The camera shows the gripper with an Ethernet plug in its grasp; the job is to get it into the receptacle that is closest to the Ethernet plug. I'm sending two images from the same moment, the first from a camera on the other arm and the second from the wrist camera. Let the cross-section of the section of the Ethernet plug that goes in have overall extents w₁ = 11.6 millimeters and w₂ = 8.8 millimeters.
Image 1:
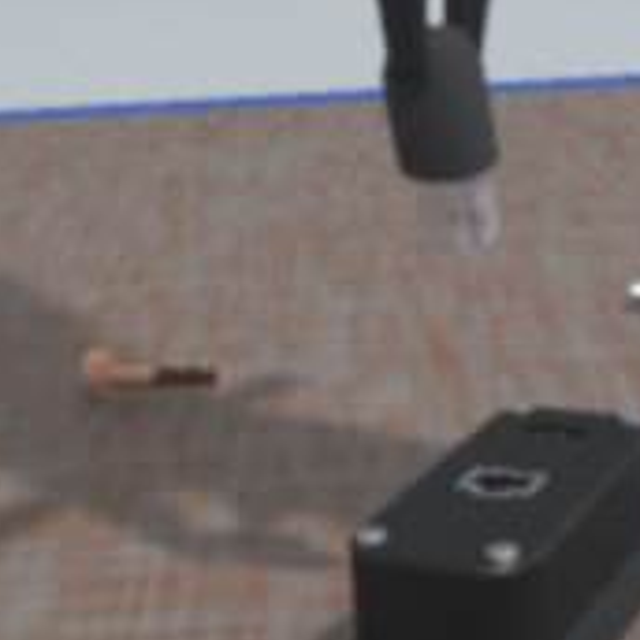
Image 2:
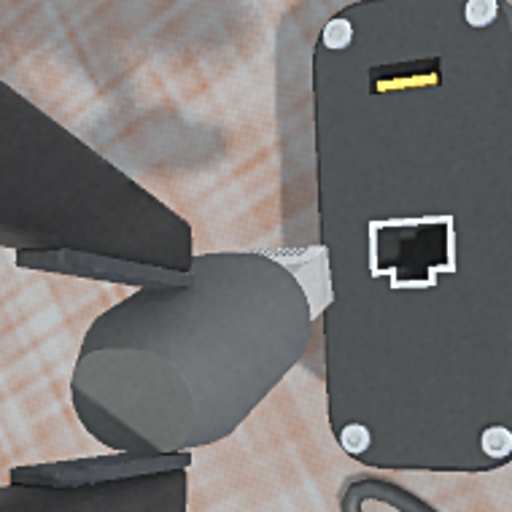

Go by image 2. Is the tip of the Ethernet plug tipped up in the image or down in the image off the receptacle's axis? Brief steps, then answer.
Tip at (285, 273)
30 mm back along its center line: (175, 365)
If it were straight, that would be at (163, 273)
The difference has a component of 91.4 px down in the image
At about 10.55 px/mm, that's 91.4 / 10.55 = 8.7 mm
Its rear end leans asin(8.7 / 30) = 17° that way, so its tip points up in the image
Final answer: Up
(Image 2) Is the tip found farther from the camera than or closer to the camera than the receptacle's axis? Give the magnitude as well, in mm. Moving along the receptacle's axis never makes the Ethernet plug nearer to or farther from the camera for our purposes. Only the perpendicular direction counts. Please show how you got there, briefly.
Image 2: tip at (285, 273), receptacle at (411, 246)
Image 1: tip at (463, 239), receptacle at (502, 481)
Let g be the gap along the axis, d the offset away from image 2's camera, and s the offset downward in image 2
s ≈ 4.7 mm
In image 2 it looks 14.7 mm out along the axis: 0.26 g + 0.96 d - 0.06 s = 14.7
In image 1 it looks 42.3 mm out along the axis: 0.93 g + 0.18 d - 0.32 s = 42.3
Solving: g = 46.5 mm, d = 3.0 mm
Final answer: Farther, 3.0 mm
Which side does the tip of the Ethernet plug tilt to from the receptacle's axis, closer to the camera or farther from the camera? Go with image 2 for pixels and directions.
Farther
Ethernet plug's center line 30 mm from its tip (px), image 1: (434, 84)
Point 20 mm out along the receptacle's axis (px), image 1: (498, 377)
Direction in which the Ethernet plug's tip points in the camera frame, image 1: [0.16, 0.84, 0.52]
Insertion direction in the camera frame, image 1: [0.05, 0.96, 0.28]
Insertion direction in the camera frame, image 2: [0.42, -0.05, 0.91]
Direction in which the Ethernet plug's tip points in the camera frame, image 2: [0.38, -0.34, 0.86]
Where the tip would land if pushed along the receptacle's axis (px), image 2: (391, 273)
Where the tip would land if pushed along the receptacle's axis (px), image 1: (475, 487)
